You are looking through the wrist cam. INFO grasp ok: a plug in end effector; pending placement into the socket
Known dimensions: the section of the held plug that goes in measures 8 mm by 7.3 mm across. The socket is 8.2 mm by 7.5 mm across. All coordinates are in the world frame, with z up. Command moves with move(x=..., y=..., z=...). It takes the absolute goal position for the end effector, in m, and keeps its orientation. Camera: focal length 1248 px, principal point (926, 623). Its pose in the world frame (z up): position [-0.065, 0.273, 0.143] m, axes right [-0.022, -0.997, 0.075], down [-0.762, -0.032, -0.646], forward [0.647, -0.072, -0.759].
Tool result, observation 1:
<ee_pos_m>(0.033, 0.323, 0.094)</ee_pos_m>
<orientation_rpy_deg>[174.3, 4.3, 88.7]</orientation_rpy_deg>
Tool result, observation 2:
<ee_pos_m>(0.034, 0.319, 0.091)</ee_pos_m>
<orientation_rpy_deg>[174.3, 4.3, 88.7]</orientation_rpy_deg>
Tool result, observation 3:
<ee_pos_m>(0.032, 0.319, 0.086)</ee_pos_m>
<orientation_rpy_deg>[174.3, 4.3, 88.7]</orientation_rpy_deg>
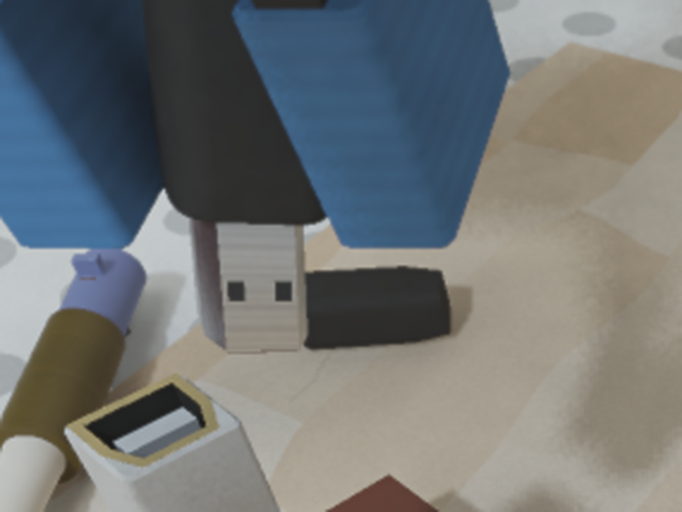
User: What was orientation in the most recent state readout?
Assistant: [174.3, 4.3, 88.7]

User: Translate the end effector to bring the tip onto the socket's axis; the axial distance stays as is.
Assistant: move(x=0.026, y=0.328, z=0.086)
